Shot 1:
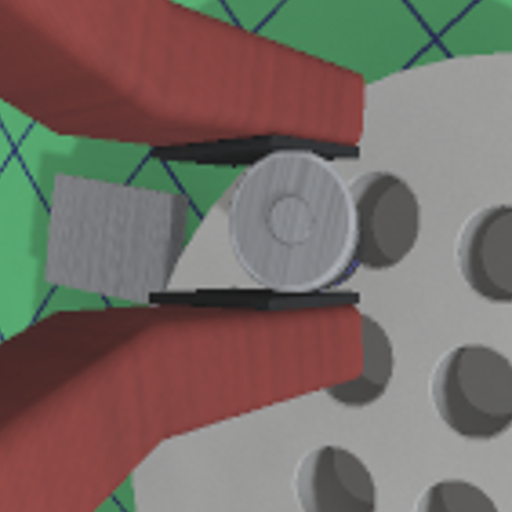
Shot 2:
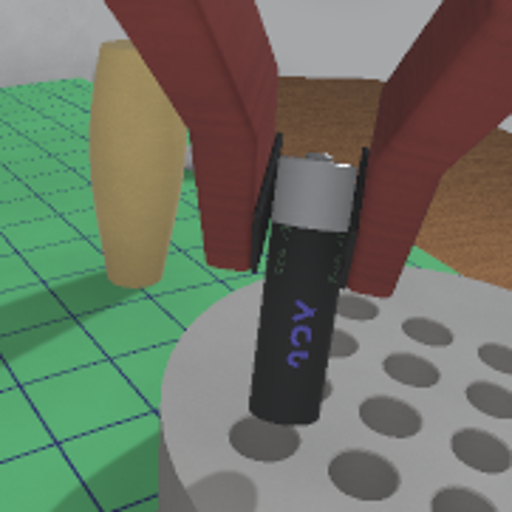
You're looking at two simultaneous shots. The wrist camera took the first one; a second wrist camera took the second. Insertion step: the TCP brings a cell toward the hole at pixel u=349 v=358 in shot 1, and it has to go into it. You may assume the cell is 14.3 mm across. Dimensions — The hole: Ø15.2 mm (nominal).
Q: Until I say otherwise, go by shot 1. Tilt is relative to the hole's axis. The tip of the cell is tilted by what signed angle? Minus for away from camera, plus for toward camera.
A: -17°

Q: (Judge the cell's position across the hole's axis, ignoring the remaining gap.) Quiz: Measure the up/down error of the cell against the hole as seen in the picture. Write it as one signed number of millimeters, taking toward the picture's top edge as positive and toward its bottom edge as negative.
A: +18.7 mm
